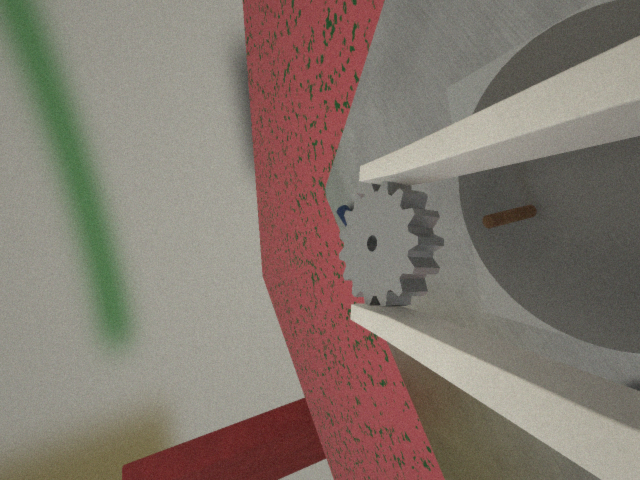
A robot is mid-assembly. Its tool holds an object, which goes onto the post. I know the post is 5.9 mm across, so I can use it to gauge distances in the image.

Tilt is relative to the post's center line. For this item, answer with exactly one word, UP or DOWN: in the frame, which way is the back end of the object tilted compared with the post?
UP
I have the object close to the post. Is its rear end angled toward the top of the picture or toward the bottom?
Top
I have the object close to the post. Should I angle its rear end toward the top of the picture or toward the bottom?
Bottom
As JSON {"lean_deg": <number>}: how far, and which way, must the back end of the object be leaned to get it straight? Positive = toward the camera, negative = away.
{"lean_deg": -12.6}
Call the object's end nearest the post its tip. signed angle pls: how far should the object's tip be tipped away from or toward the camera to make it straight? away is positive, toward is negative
-12.6°
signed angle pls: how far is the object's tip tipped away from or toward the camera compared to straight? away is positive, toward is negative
+12.6°
